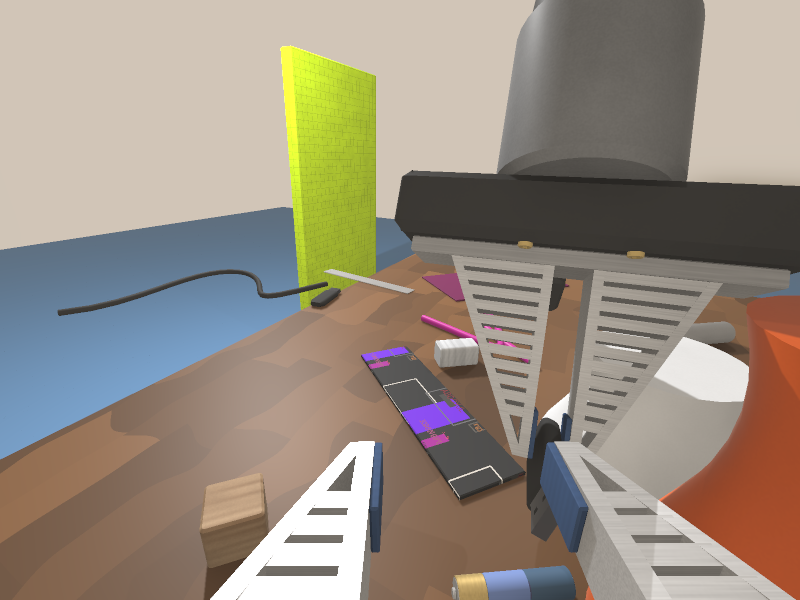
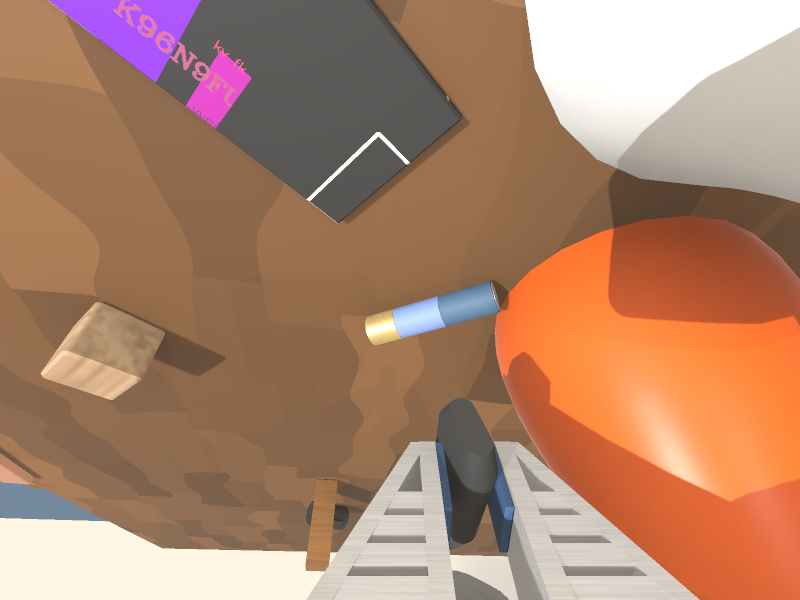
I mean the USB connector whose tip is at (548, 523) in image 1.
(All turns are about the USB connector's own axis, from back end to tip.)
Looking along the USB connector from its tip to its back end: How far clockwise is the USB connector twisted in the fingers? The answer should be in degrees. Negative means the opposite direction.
18
